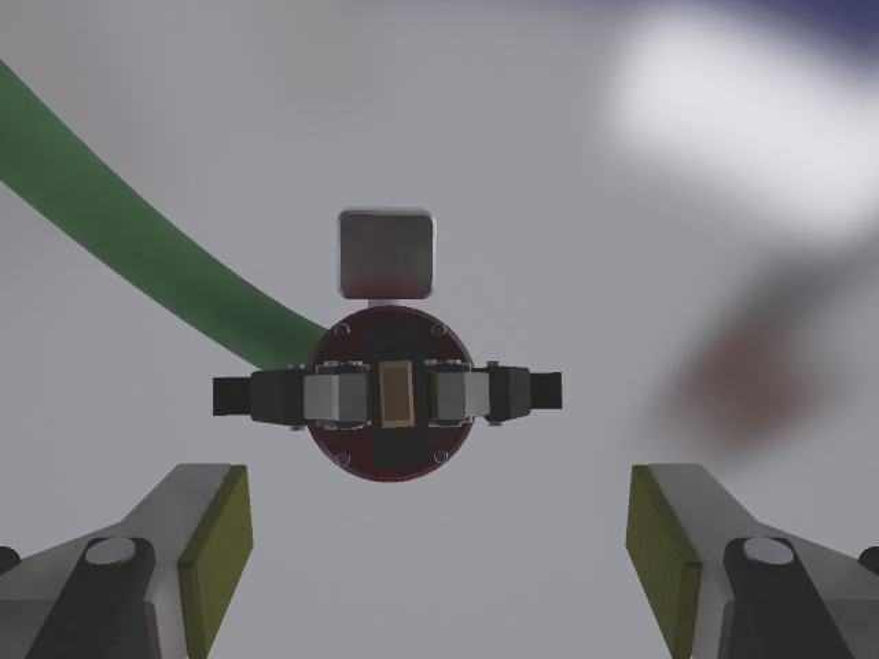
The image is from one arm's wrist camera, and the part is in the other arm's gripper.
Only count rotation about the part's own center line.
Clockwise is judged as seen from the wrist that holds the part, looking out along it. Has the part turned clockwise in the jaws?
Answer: yes
